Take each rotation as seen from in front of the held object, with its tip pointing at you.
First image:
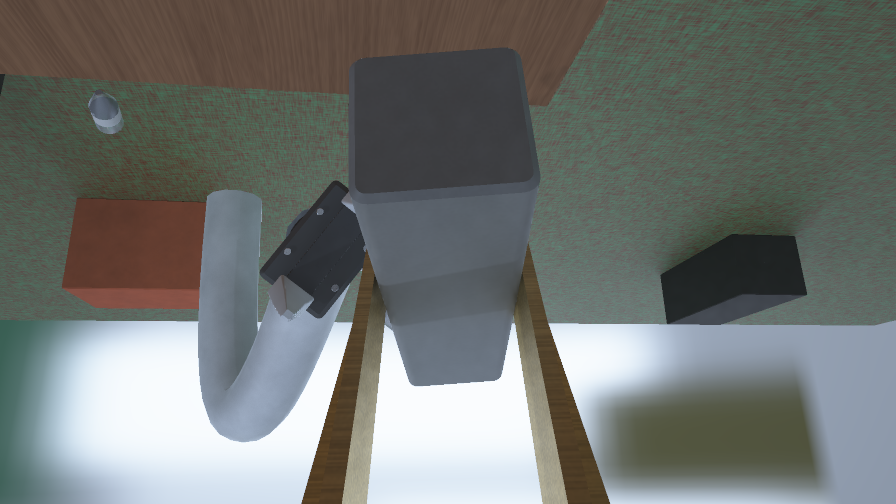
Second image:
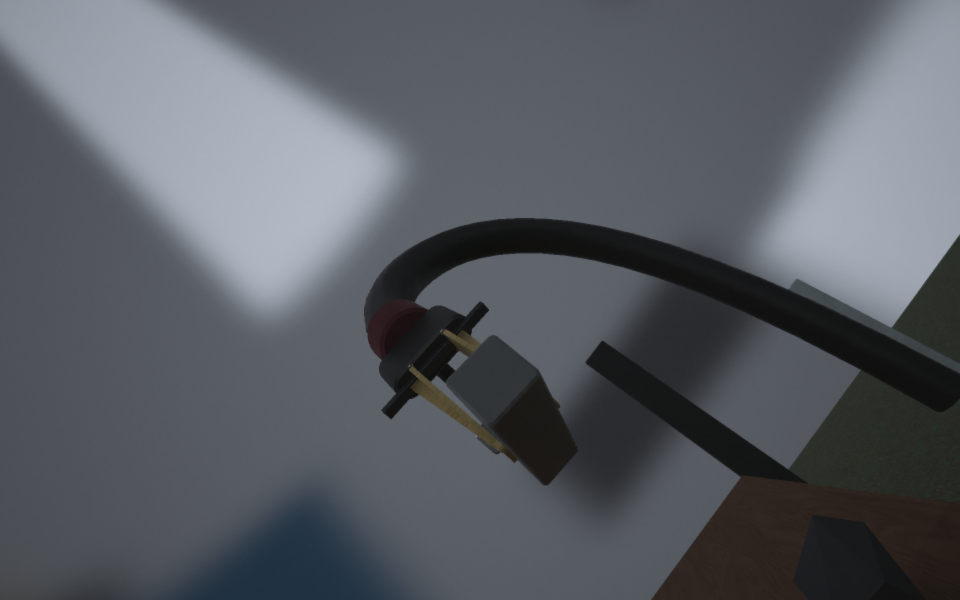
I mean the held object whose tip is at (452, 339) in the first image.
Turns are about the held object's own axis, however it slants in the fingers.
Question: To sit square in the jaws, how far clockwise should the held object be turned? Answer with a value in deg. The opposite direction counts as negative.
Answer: -3
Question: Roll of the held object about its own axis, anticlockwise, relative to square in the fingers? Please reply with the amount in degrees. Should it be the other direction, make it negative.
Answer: -3
